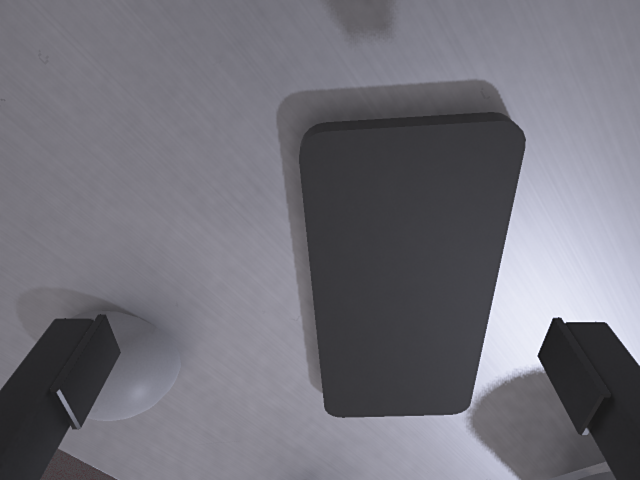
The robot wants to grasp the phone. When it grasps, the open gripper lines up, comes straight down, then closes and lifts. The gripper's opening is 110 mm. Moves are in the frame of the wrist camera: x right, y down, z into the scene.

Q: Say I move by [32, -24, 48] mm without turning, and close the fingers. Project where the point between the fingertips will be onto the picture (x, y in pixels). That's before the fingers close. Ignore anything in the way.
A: [410, 241]

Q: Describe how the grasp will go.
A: It's held firmly, and lifts cleanly.

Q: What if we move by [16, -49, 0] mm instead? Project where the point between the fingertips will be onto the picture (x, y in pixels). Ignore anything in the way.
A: [388, 144]
